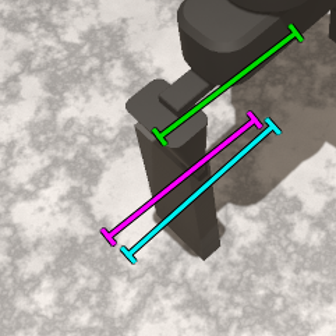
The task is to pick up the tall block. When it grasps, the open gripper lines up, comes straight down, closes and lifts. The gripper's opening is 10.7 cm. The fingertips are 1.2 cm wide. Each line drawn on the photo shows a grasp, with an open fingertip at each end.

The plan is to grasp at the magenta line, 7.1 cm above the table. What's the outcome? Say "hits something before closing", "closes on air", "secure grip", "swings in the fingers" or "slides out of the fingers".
secure grip
